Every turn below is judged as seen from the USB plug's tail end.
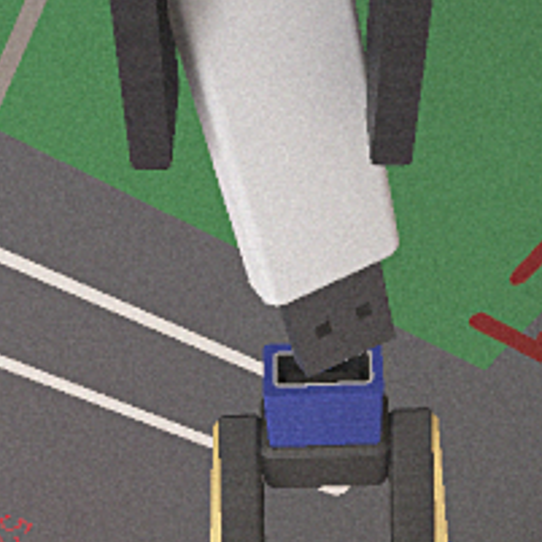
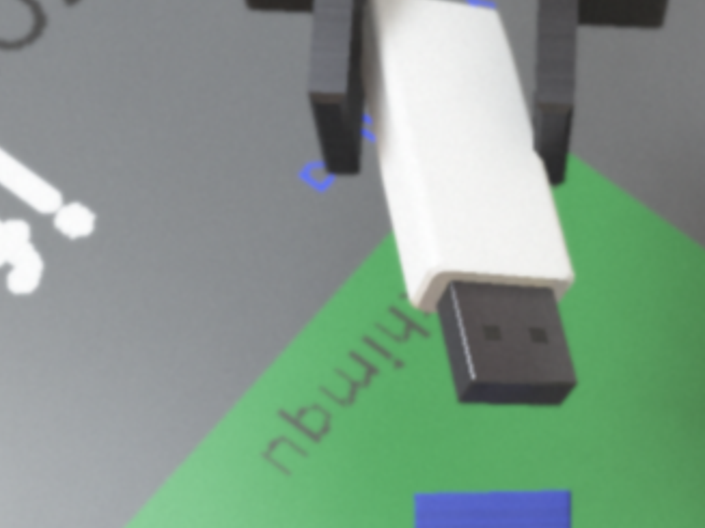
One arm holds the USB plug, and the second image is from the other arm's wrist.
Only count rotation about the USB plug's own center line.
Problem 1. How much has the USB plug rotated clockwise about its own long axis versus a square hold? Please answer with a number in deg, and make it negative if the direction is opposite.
-21.9
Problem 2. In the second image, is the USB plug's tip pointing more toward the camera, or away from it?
Toward
